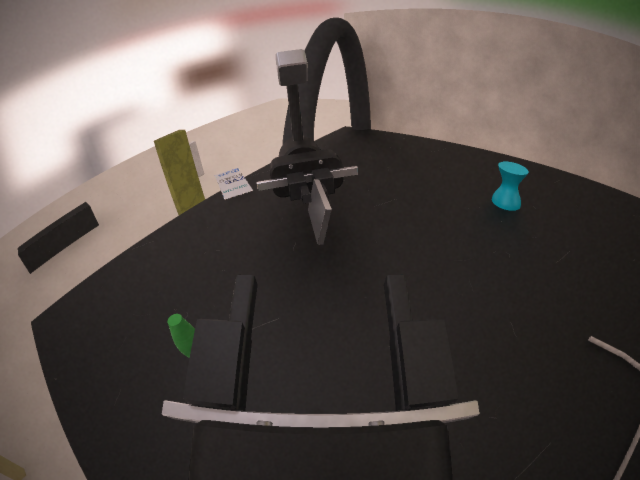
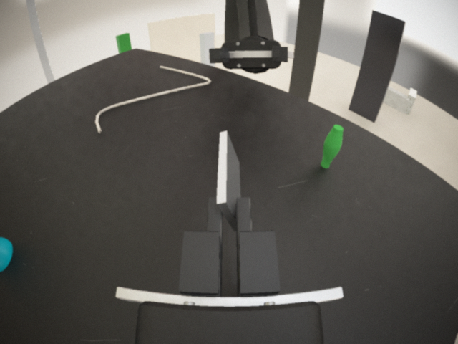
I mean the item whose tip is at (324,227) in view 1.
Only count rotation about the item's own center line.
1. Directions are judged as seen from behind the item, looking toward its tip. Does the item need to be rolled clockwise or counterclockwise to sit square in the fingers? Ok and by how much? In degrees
clockwise, 17 degrees

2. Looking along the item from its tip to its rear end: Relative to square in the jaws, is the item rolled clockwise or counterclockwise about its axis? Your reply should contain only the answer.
clockwise

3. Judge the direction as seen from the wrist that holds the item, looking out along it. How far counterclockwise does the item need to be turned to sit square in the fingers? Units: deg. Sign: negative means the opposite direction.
-17
